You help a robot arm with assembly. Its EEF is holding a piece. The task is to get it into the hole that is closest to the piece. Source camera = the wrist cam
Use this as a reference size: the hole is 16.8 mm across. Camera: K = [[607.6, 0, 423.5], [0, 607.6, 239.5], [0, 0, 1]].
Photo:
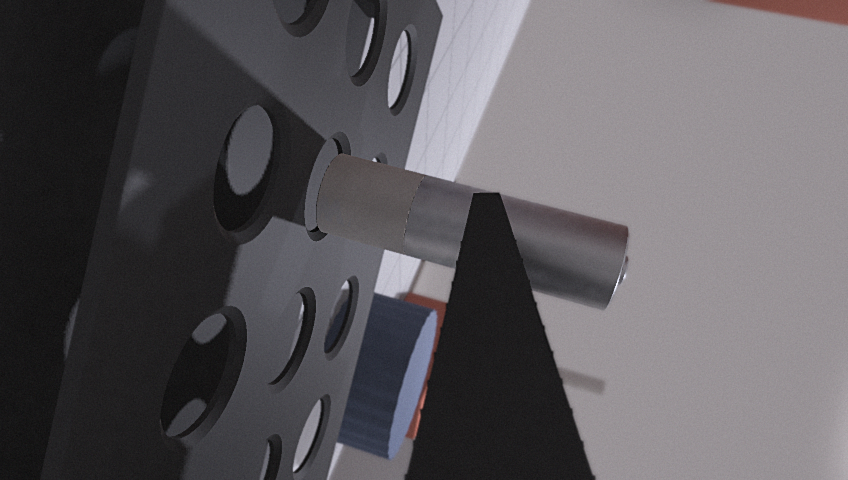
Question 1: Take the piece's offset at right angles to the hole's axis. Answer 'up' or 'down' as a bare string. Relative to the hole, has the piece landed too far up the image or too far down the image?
down
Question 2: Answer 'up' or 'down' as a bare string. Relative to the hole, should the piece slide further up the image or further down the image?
up
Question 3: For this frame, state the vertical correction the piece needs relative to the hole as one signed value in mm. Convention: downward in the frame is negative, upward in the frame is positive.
+1 mm
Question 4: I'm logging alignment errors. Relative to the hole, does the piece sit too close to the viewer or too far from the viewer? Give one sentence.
It sits too far from the viewer.
